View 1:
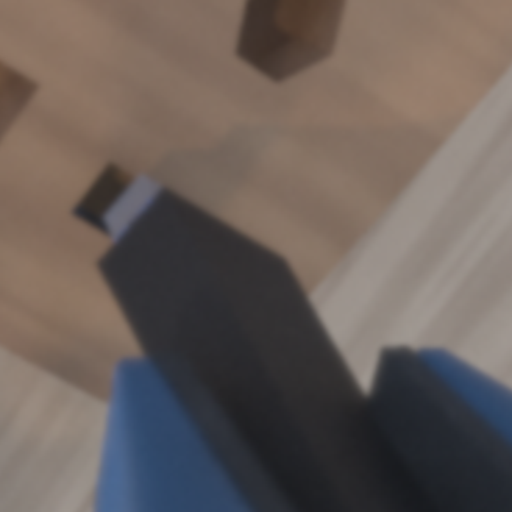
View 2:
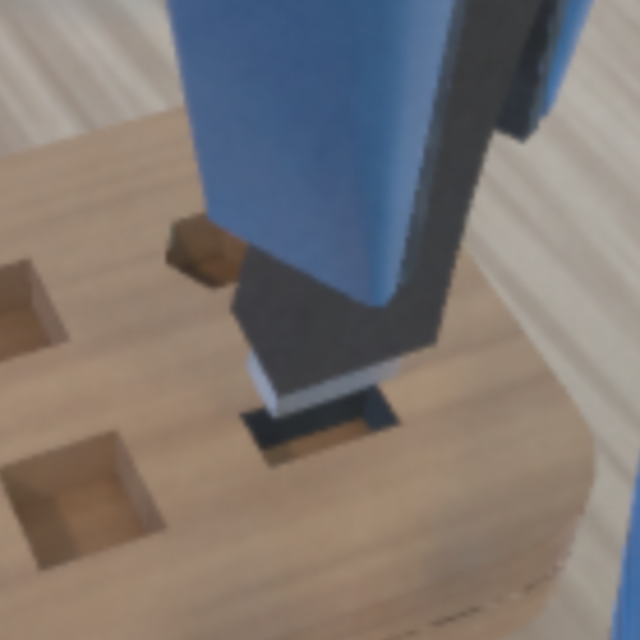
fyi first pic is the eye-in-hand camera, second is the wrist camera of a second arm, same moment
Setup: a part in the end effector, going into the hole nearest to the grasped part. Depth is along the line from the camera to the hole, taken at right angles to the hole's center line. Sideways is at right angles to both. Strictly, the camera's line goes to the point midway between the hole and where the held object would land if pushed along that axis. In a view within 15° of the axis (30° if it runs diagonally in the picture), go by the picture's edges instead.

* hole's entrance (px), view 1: (139, 217)
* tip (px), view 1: (168, 221)
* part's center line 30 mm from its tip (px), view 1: (298, 456)
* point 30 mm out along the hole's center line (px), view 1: (298, 400)
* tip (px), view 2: (320, 374)
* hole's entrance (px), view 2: (320, 419)
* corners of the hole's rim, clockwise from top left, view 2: (238, 414), (369, 371), (402, 424), (269, 468)
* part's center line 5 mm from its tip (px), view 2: (330, 337)
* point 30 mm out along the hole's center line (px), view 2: (359, 122)
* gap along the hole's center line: 3.3 mm
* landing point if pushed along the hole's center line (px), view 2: (317, 402)
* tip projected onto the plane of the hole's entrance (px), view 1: (154, 205)

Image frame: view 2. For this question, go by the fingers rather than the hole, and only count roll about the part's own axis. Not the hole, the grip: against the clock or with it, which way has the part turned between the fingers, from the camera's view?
with

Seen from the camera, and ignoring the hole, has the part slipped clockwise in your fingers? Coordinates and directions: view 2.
Yes

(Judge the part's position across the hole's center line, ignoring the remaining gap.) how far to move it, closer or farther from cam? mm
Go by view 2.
closer, 1.5 mm

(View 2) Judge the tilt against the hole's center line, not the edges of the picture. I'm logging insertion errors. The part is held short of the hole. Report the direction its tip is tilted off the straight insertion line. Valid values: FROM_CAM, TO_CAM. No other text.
FROM_CAM

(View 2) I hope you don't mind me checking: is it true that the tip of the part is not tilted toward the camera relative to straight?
Yes

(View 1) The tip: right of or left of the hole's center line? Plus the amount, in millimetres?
right, 1.6 mm
